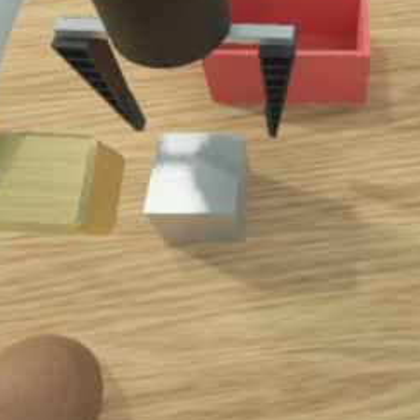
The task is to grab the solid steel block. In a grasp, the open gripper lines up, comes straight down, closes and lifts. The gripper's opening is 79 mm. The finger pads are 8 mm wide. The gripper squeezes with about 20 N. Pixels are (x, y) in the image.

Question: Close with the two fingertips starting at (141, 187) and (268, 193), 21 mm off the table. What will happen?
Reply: It's held firmly, and lifts cleanly.
